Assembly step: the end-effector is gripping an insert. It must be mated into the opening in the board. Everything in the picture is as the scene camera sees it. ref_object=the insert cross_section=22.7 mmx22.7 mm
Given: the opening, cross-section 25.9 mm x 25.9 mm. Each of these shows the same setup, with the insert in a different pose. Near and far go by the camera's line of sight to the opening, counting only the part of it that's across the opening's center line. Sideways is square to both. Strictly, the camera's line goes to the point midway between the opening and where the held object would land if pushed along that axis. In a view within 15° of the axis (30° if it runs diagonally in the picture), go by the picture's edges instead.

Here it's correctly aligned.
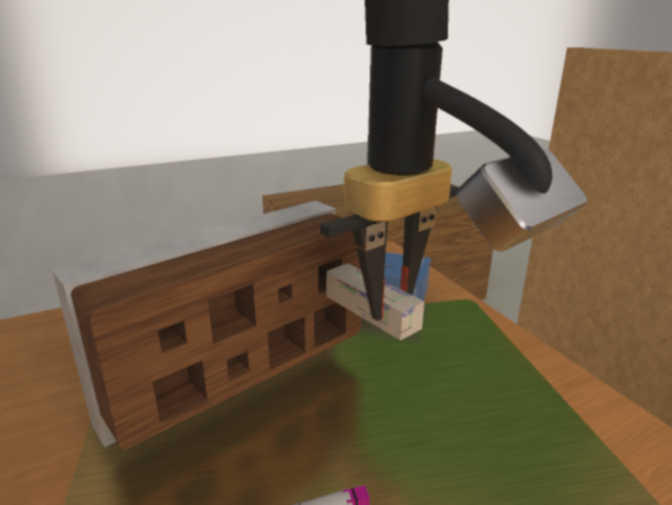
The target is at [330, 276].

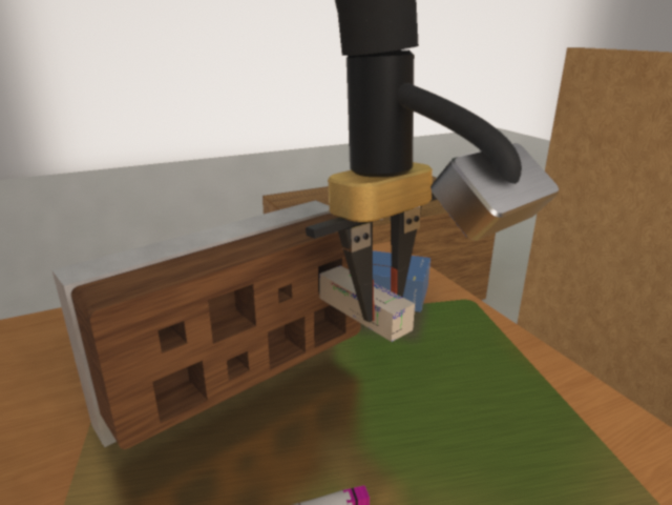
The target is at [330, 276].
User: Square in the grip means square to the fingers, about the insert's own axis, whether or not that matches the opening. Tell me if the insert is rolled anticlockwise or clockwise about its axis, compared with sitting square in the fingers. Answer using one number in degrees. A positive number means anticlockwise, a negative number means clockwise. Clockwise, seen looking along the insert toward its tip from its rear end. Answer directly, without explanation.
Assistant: 0

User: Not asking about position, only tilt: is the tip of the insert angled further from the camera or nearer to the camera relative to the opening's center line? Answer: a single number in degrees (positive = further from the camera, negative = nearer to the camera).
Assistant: 0

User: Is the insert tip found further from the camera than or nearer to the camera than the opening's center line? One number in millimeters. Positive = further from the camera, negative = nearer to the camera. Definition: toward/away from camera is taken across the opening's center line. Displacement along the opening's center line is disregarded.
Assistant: 3.2

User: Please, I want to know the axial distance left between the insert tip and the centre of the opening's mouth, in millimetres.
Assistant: 0.2 mm

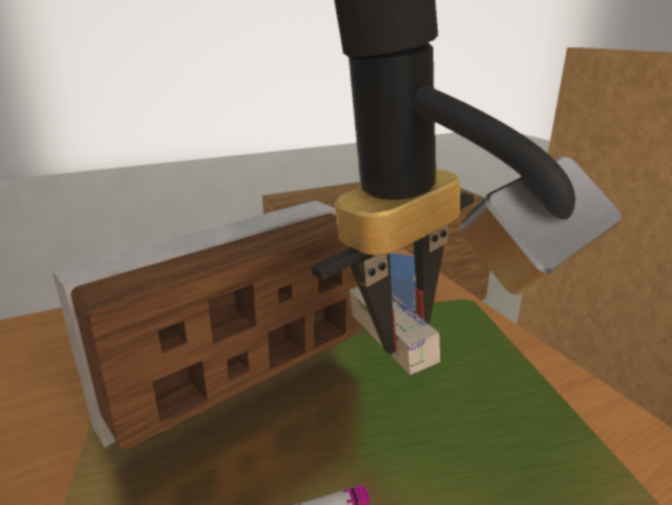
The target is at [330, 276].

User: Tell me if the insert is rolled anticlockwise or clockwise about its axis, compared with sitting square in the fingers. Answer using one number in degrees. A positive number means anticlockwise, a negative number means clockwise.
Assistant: 0

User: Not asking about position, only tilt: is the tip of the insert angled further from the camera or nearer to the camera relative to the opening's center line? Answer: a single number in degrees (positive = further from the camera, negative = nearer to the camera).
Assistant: 13

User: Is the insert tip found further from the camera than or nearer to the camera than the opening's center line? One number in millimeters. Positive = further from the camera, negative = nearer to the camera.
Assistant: -2.8

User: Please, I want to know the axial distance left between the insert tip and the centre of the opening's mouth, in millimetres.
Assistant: 44.1 mm

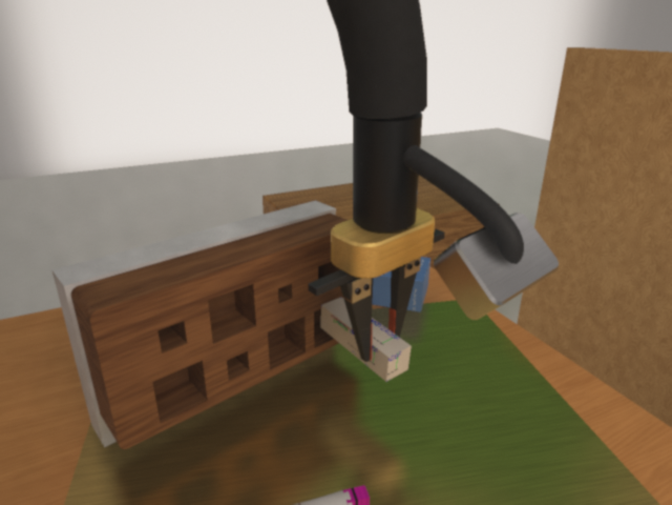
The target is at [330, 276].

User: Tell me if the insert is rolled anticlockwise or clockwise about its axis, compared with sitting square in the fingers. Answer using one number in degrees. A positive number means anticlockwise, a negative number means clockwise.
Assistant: -1

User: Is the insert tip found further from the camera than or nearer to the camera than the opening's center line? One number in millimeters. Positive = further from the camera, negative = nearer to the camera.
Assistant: 21.6

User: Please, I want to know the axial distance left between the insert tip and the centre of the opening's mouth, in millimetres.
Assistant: 2.0 mm

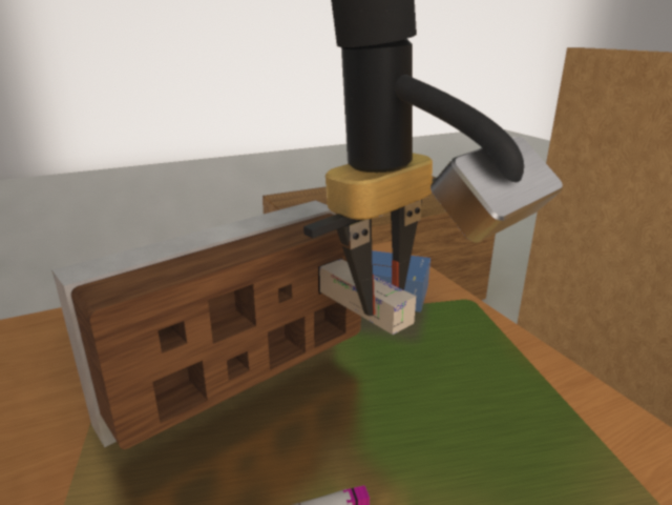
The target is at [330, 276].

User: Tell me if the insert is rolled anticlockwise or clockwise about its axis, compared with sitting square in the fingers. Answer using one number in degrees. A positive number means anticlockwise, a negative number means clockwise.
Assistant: -3

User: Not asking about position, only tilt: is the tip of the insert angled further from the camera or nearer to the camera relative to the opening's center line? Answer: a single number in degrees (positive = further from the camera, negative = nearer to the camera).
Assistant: 0

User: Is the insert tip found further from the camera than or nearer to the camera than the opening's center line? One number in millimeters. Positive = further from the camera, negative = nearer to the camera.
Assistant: -0.9

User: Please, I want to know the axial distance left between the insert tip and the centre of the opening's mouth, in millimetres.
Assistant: 0.6 mm

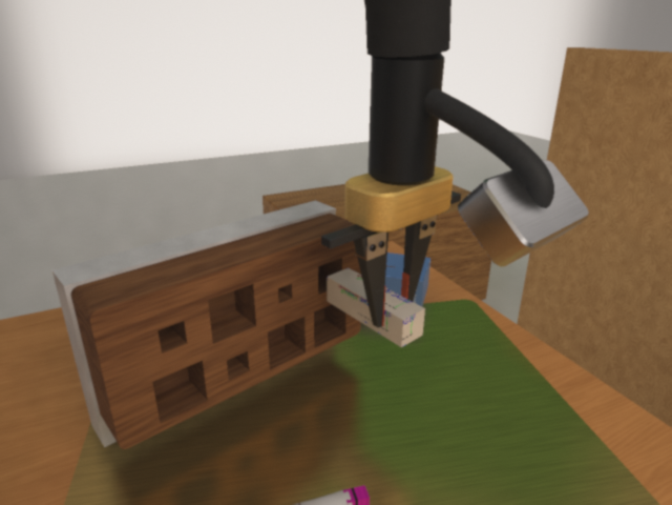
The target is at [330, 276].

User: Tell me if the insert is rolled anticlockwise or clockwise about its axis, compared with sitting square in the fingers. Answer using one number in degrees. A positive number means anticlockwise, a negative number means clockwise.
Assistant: 0

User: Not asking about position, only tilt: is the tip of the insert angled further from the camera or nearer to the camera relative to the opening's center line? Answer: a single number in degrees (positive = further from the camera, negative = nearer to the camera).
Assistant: -1

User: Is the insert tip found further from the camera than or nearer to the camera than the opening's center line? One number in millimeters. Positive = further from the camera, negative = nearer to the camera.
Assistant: 2.1

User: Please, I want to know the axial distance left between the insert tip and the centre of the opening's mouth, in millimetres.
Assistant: 9.6 mm

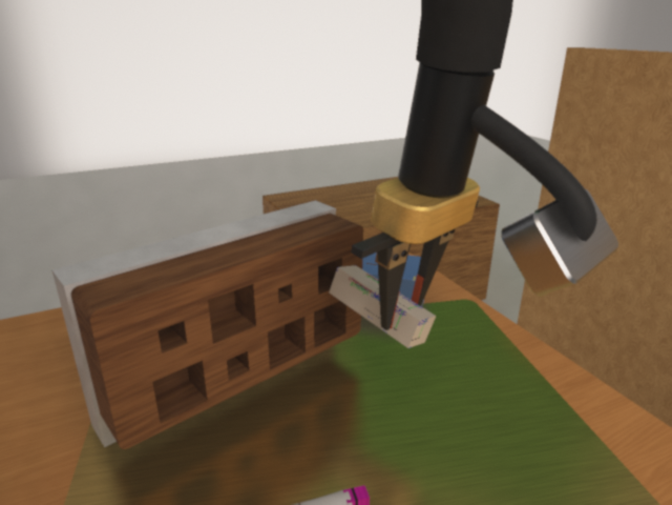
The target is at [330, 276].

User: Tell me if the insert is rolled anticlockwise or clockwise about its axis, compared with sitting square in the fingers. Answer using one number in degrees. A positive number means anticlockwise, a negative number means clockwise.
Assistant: -16

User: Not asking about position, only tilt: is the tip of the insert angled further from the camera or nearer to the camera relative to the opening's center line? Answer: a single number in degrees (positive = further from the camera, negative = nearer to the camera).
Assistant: -9

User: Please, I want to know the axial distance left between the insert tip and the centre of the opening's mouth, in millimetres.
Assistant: 13.2 mm

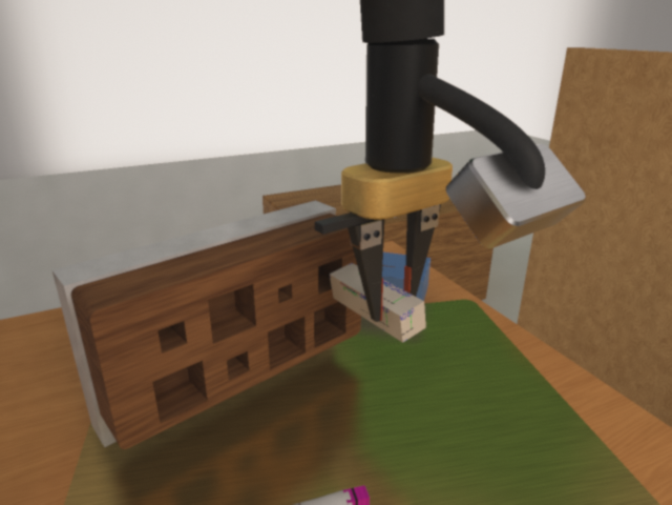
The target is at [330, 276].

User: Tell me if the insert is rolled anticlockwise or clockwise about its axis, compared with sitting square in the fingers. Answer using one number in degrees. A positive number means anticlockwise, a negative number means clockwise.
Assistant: 9

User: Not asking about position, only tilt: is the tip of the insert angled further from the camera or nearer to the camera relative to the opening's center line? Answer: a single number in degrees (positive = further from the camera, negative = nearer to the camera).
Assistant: 4

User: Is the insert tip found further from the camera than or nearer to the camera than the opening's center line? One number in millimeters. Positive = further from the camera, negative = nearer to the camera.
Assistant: 2.0

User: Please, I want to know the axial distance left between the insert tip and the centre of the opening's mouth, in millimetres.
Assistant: 12.2 mm
